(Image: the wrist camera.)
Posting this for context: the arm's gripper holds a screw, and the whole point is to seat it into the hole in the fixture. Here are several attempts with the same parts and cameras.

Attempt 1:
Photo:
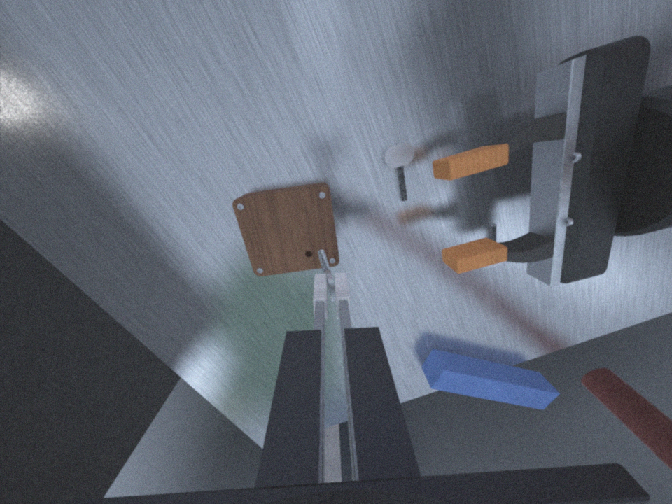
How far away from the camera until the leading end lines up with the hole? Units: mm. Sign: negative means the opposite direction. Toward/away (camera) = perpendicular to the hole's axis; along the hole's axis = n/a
+4.7
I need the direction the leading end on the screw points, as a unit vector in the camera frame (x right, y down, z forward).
[-0.22, -0.63, 0.75]

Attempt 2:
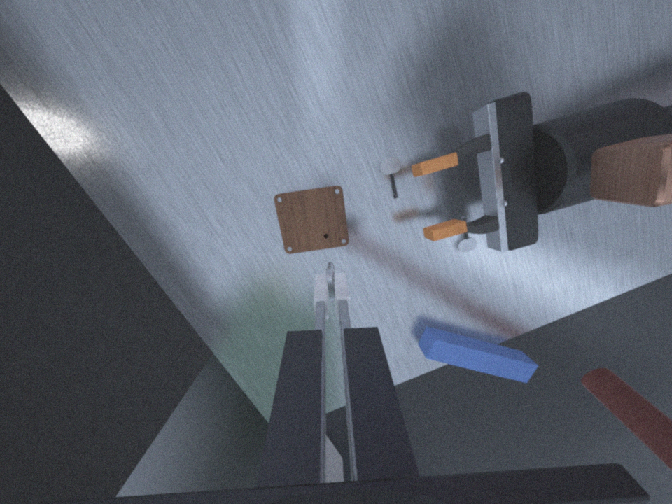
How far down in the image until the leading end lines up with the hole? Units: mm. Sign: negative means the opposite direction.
-8.0
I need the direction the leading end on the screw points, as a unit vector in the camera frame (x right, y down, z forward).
[-0.03, -0.32, 0.95]
